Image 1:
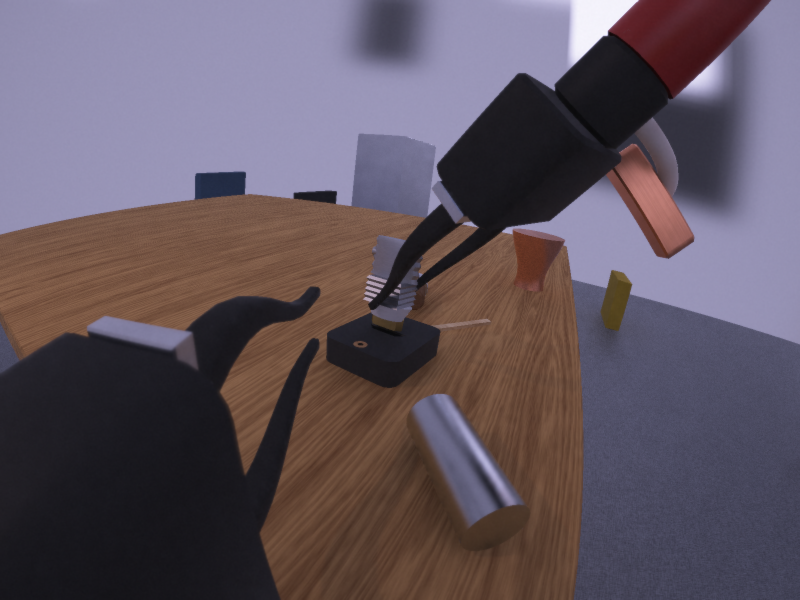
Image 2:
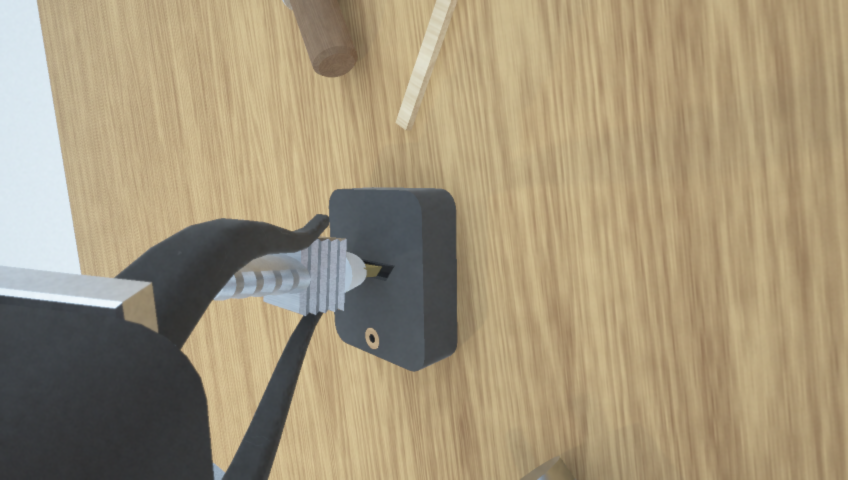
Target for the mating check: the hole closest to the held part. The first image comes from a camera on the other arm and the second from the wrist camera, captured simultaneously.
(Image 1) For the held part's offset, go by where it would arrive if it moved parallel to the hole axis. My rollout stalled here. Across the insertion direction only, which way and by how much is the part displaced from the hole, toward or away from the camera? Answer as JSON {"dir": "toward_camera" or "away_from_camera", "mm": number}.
{"dir": "away_from_camera", "mm": 1.1}
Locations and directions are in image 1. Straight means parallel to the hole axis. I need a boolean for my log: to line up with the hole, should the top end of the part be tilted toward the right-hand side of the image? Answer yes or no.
no
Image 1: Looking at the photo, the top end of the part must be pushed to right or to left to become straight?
left
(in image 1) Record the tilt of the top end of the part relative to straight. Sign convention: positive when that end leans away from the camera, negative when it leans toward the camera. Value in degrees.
5.9°
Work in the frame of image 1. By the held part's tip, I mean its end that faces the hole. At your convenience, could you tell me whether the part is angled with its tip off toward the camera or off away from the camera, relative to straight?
Toward
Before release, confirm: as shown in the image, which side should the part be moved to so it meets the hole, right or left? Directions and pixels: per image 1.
Right
